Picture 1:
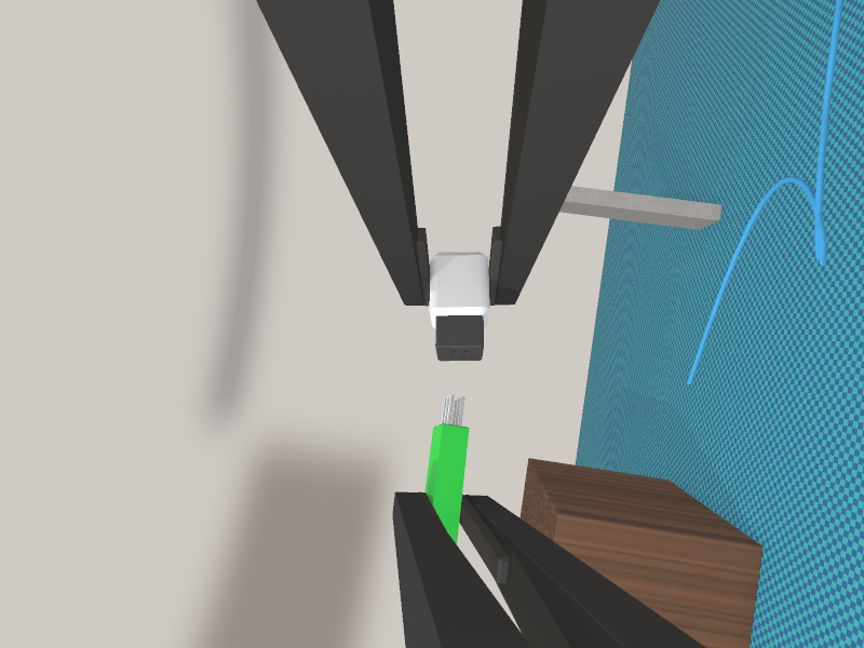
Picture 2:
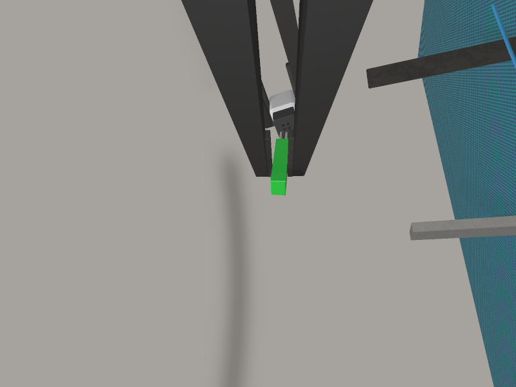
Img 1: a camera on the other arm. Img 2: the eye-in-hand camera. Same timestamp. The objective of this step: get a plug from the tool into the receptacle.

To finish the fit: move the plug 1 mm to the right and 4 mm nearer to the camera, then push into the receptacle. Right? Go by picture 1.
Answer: Not yet. That move goes the wrong way. Tilt the plug's back end 7 degrees to the right, pivoting on its leading end. Roll it 17 degrees anticlockwise, as seen from its back end. Move the plug 1 mm to the right and 4 mm further from the camera. Then slide it straight in.
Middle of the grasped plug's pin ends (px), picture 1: (454,397)
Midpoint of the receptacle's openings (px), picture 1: (459,354)
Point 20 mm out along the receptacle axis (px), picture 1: (460,438)
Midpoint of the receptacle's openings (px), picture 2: (287,128)
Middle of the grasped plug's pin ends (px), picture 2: (283,136)
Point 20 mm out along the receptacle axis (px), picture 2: (289,153)
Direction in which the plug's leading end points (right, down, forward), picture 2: [0.12, -0.74, 0.66]
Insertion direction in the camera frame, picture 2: [0.01, -0.72, 0.69]
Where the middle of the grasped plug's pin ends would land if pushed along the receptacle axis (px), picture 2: (282,123)
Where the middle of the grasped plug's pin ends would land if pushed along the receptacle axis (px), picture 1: (454,350)
